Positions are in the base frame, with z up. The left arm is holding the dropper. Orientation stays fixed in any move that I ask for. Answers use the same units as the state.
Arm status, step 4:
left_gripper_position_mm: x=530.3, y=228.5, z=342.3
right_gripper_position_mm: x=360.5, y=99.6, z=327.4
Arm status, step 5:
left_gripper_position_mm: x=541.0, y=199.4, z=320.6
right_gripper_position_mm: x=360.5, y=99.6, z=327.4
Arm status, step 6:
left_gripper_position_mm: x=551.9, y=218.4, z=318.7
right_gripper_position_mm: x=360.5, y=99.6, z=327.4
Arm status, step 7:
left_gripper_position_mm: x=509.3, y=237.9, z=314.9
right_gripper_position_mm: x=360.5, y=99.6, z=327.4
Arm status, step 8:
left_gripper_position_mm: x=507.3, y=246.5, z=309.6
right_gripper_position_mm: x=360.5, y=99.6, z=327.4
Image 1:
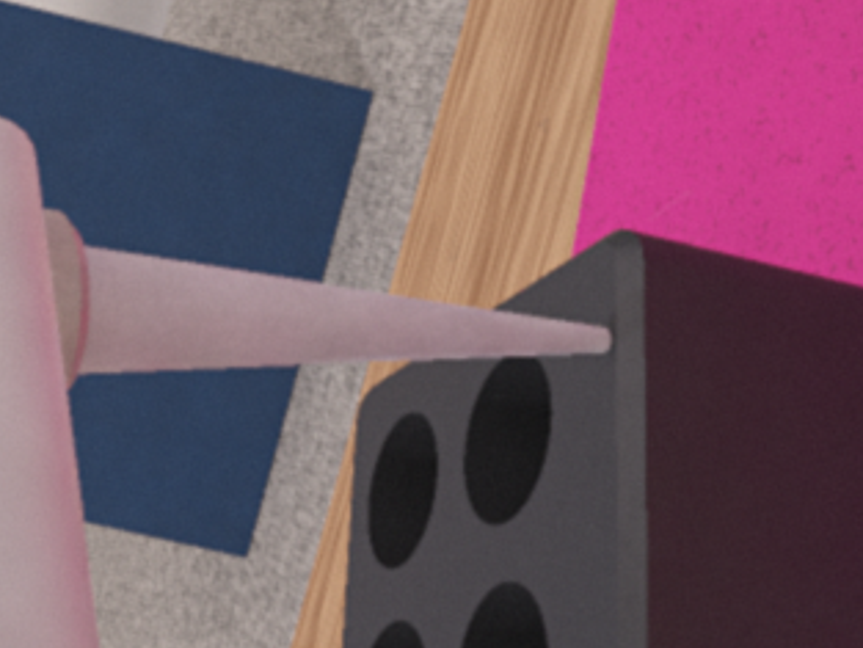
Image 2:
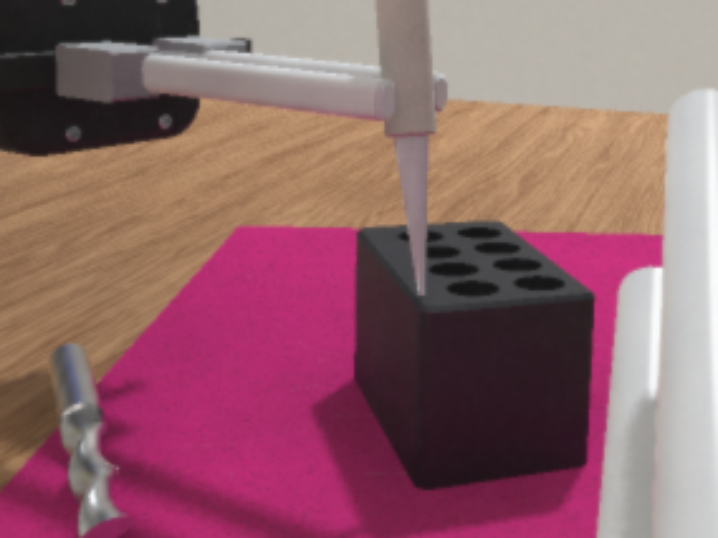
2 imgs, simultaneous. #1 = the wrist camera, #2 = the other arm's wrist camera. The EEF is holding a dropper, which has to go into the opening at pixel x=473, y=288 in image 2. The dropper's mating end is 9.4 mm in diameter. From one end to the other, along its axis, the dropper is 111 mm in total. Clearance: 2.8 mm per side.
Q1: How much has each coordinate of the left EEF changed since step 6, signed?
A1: x=-44.6, y=28.1, z=-9.1
